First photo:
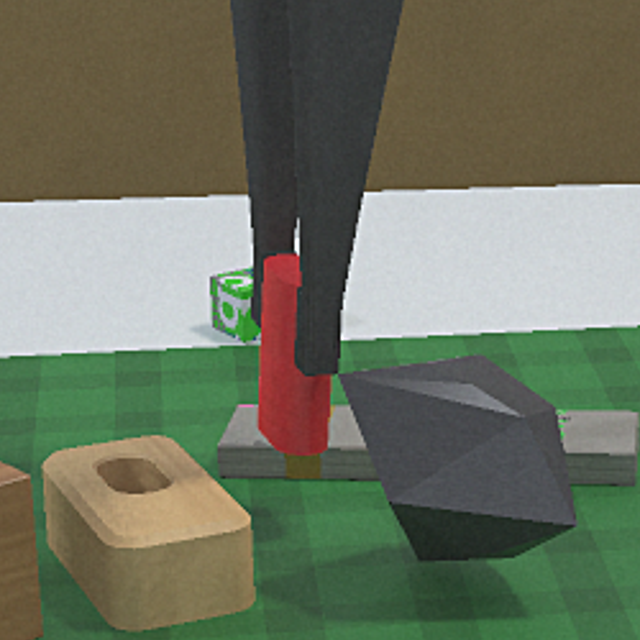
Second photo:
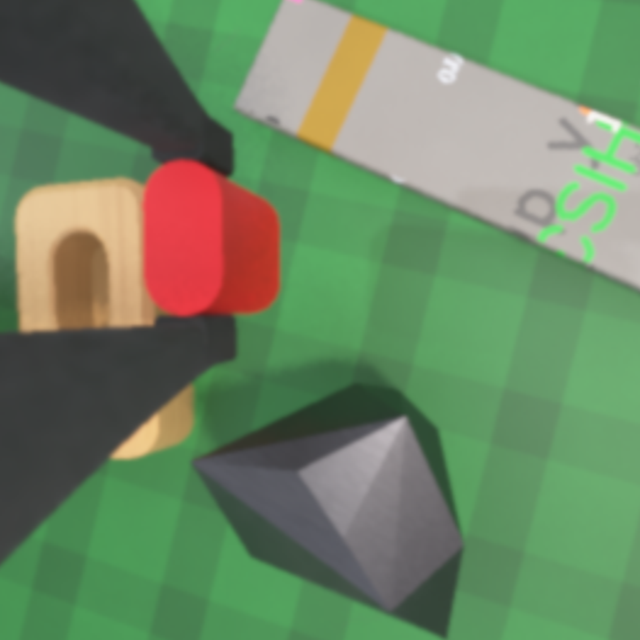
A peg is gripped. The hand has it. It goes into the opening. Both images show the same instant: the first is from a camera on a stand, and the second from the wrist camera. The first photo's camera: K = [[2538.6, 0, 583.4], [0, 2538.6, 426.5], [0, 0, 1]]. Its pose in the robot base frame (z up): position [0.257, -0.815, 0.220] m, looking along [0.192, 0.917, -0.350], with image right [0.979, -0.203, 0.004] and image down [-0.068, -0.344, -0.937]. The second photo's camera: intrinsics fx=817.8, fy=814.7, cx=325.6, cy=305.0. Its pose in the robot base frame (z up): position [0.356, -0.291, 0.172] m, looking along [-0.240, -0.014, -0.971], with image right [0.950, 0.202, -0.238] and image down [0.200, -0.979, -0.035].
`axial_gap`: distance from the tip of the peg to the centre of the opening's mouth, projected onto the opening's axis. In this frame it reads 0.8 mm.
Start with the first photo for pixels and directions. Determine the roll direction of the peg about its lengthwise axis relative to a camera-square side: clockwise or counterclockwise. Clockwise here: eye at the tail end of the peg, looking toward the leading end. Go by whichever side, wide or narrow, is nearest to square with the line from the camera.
Counterclockwise

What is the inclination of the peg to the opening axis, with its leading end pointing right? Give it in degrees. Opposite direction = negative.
-5

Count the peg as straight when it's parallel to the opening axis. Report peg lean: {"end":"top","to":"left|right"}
{"end":"top","to":"right"}

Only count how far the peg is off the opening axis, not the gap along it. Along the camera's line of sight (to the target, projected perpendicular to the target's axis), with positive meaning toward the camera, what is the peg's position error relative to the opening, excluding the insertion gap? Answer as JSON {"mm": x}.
{"mm": -15.2}

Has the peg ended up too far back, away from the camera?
Yes
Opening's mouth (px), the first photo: [133, 472]
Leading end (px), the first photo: [292, 436]
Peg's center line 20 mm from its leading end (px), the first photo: [296, 351]
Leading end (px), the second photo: [249, 254]
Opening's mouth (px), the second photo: [79, 286]
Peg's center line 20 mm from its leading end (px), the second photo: [219, 246]
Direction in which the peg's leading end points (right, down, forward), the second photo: [0.17, 0.00, 0.99]
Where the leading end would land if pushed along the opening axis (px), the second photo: [250, 254]
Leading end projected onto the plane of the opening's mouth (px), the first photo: [292, 439]
